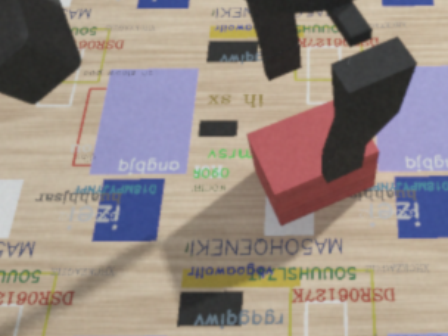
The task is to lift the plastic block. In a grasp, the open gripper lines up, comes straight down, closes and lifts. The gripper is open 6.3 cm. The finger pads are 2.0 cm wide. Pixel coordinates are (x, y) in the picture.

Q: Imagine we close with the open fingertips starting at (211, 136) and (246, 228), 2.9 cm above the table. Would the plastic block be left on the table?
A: Yes
